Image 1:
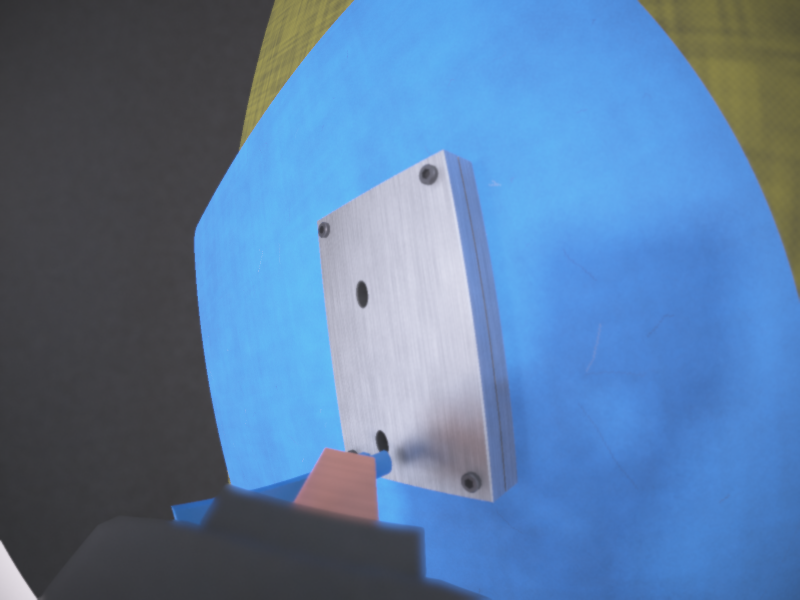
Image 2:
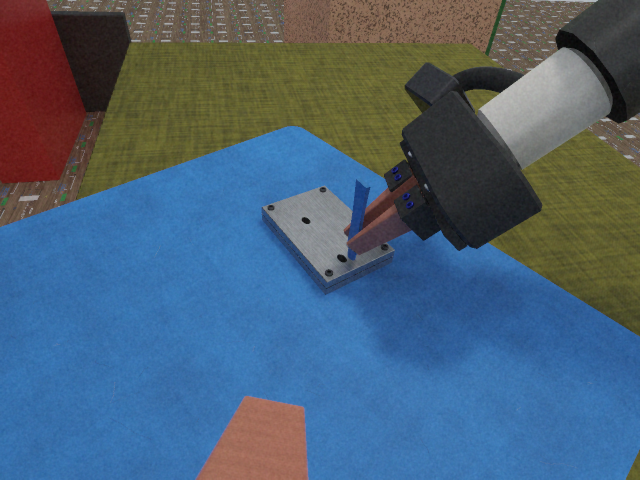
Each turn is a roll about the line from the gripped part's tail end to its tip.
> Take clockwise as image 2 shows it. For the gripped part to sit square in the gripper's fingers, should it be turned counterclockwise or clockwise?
clockwise
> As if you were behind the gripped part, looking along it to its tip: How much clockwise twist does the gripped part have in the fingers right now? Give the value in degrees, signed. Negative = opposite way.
-25
